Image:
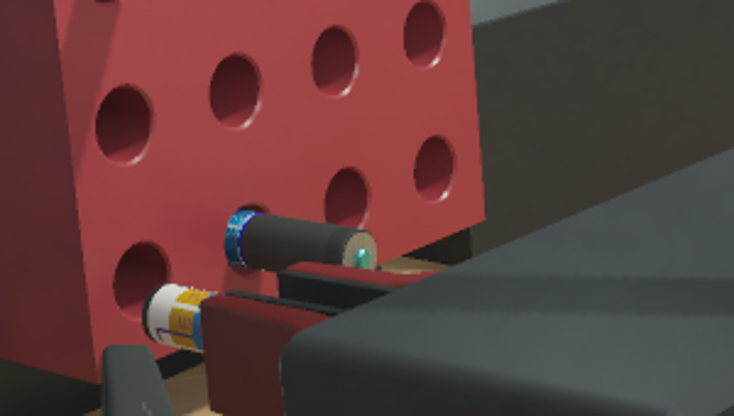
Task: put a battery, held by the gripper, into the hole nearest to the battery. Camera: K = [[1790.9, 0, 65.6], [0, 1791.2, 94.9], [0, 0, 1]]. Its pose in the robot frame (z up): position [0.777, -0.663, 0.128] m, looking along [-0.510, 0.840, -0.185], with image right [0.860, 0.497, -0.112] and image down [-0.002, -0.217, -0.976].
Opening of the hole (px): [142, 281]
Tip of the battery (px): [161, 312]
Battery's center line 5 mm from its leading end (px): [182, 317]
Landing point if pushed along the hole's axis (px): [132, 306]
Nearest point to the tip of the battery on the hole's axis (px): [171, 287]

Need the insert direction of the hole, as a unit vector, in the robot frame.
[-0.95, 0.31, 0.00]

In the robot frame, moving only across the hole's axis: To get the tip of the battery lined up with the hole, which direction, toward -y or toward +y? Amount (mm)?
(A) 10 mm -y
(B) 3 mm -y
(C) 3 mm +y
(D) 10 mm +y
C

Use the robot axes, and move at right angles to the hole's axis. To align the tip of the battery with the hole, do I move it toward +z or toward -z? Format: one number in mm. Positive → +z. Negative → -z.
4

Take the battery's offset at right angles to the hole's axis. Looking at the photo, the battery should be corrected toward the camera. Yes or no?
No

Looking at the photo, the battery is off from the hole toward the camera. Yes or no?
Yes
